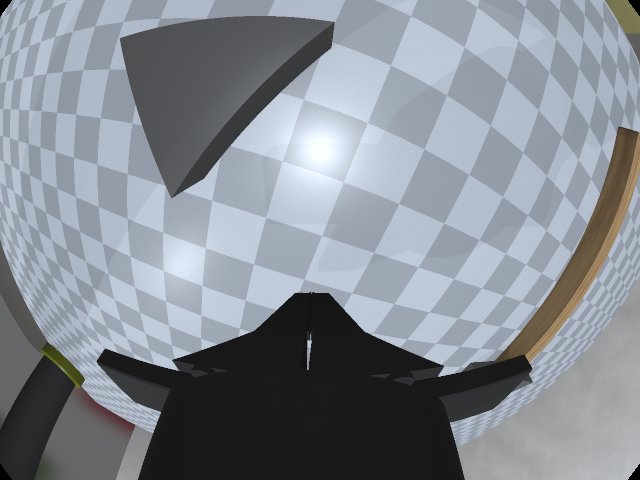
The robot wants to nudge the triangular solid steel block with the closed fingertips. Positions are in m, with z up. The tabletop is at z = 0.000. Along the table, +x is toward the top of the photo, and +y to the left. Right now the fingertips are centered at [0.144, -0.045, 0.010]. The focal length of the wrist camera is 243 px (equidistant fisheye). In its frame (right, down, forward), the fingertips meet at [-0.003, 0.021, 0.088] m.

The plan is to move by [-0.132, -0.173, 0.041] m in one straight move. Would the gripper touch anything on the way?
No
